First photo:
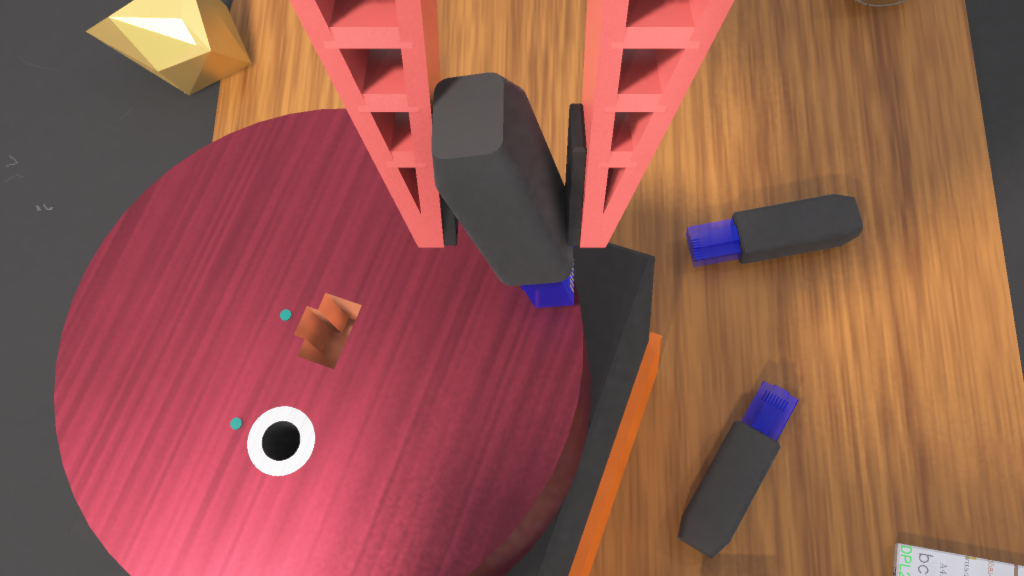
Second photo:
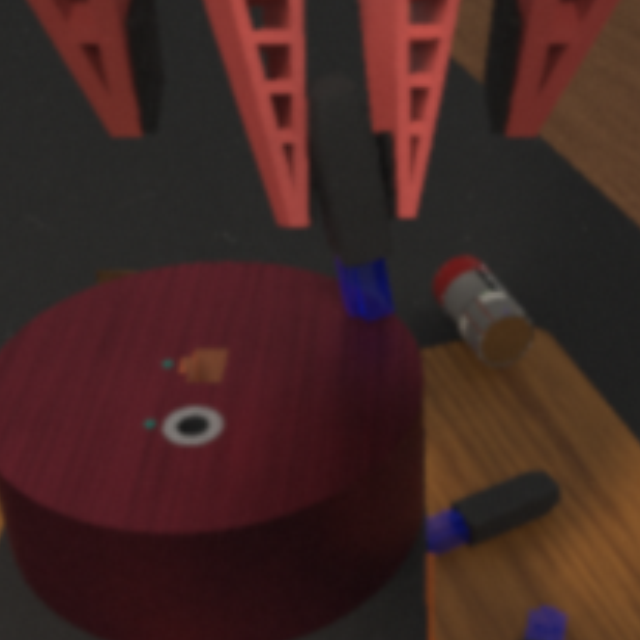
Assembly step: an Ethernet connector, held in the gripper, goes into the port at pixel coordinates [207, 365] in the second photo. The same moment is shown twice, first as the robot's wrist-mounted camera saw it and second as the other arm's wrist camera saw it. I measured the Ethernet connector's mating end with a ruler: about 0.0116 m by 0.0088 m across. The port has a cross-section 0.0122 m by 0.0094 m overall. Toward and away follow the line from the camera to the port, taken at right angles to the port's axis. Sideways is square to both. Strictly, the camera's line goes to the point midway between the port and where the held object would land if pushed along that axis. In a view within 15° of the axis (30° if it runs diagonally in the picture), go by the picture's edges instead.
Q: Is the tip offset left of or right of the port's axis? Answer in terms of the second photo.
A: right
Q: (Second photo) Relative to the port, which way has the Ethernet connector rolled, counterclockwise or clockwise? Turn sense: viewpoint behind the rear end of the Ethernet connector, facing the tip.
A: counterclockwise
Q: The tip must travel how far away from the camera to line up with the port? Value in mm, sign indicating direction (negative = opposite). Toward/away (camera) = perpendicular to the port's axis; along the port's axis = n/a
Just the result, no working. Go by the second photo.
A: -17
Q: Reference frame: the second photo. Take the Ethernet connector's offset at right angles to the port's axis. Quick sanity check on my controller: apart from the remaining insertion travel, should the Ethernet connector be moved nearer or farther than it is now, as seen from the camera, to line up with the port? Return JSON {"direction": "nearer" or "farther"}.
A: {"direction": "nearer"}
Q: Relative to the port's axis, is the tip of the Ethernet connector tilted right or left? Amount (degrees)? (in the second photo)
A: right, 7.6 degrees
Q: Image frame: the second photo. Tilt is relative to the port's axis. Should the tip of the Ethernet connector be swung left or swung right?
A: It should be swung left.
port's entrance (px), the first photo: (329, 330)
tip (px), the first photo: (554, 275)
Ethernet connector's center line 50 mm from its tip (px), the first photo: (474, 128)
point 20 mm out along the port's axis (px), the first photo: (291, 294)
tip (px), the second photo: (371, 305)
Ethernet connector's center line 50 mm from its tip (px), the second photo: (332, 100)
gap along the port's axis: 1 mm
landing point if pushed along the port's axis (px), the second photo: (371, 308)
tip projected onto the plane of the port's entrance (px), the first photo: (555, 277)
